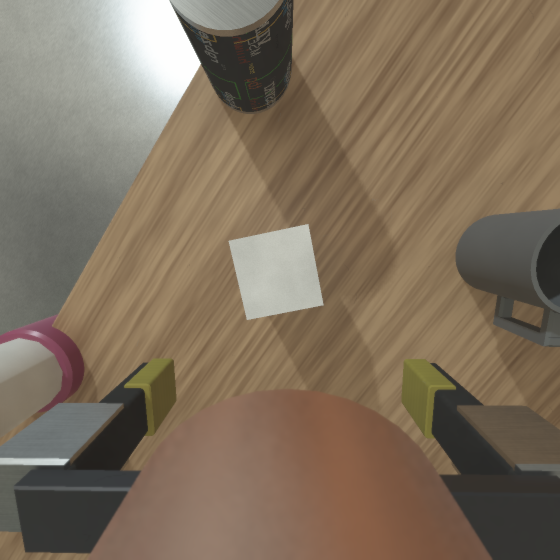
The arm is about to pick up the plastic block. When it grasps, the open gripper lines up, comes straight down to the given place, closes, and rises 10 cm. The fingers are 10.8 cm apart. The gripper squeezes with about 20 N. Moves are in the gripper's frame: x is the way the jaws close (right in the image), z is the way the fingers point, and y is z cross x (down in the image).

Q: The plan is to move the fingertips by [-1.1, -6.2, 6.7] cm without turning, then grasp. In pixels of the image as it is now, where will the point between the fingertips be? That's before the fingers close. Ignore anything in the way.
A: [270, 245]

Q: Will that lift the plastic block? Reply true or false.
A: false
